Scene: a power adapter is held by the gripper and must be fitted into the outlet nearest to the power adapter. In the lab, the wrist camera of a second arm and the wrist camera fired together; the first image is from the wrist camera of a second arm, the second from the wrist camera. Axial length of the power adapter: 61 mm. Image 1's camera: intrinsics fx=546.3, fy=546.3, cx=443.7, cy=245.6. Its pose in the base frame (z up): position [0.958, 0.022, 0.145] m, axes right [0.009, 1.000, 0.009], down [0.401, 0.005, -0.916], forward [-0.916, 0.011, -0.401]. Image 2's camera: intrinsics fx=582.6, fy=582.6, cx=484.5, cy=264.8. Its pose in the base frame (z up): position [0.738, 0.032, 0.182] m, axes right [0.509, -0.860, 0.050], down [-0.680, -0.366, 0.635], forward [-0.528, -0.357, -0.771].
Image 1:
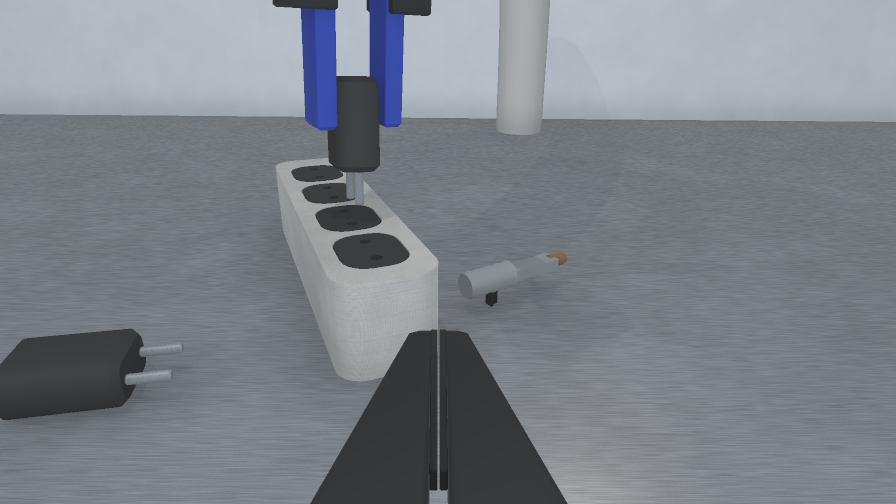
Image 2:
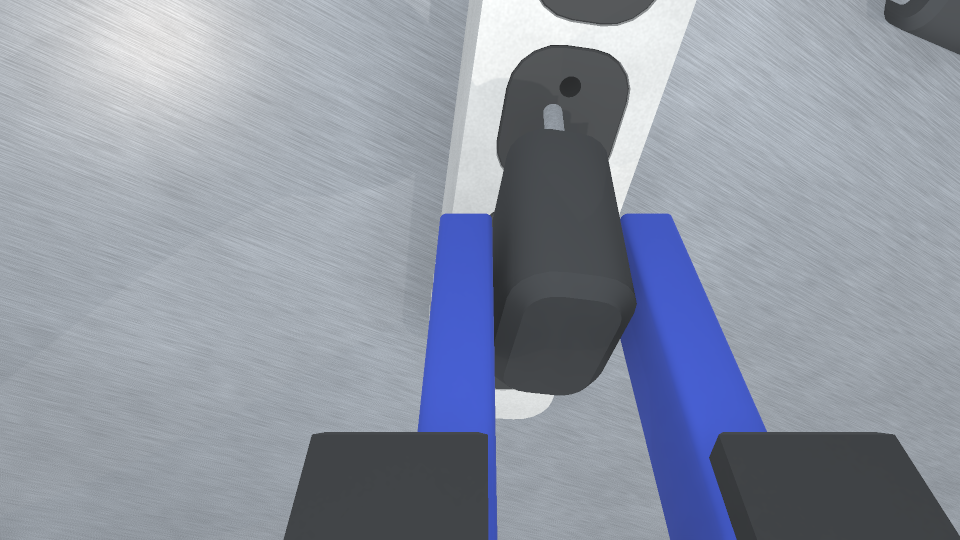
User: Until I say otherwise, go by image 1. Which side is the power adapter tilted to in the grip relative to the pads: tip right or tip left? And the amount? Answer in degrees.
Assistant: 1 degree left

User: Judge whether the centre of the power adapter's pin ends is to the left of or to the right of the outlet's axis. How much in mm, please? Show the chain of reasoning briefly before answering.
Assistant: Tip at (355, 201), outlet at (348, 217)
Gap along the axis ≈ 7.0 mm
Pushed straight in, it lands at (355, 214)
Its miss has a component of 8.1 px right
Scale that way ≈ 1.96 px/mm
Offset = 8.1 / 1.96 = 4.1 mm
So: 4.1 mm right

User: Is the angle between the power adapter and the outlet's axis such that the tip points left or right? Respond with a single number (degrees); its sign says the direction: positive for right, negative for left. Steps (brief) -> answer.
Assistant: Tip at (355, 201)
50 mm back along its center line: (351, 101)
If it were straight, that would be at (349, 102)
The difference has a component of 2.7 px right
At about 2.09 px/mm, that's 2.7 / 2.09 = 1.3 mm
Its rear end leans asin(1.3 / 50) = 1° that way, so its tip points left
So: -1

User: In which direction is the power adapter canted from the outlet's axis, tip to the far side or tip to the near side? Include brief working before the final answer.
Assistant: If it were straight, the power adapter would be seen about 71° from end-on
It's seen about 79° from end-on
Its rear end leans 79 - 71 = 8° to the far side, so its tip points to the near side
So: Near side

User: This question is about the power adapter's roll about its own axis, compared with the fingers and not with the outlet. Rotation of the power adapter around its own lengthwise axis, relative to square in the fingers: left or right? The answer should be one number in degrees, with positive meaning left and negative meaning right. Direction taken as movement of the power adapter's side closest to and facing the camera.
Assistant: 9

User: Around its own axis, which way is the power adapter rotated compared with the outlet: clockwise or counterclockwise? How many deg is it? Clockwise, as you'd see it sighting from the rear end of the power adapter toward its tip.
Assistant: 0 degrees

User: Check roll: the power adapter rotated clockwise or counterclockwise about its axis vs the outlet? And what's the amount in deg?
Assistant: 0 degrees

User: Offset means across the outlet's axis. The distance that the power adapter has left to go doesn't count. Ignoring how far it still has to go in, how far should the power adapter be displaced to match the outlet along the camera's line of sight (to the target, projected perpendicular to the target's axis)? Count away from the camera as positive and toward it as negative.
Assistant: -3.9 mm

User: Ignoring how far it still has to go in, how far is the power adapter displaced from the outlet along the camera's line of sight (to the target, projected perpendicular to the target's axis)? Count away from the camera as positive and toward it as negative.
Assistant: +3.9 mm

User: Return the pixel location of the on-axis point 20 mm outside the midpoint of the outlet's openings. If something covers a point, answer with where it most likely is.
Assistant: (345, 179)

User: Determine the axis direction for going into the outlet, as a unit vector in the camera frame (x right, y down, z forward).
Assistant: [-0.01, 0.92, 0.40]

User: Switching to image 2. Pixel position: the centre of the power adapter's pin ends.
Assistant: (543, 144)

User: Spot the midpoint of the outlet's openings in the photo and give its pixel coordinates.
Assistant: (561, 123)

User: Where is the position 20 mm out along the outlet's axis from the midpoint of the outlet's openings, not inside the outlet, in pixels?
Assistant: (574, 162)

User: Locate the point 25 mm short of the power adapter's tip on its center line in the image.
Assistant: (548, 211)

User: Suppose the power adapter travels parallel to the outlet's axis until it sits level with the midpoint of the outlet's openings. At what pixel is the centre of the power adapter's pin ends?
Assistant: (539, 131)

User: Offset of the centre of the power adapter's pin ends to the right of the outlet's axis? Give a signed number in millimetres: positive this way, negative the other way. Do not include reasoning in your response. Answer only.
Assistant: -5.7

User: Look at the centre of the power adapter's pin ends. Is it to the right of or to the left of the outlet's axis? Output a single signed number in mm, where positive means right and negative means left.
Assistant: -5.7

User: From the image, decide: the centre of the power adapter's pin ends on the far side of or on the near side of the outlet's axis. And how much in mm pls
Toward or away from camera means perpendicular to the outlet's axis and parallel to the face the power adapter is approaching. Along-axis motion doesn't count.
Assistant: 0.3 mm to the far side
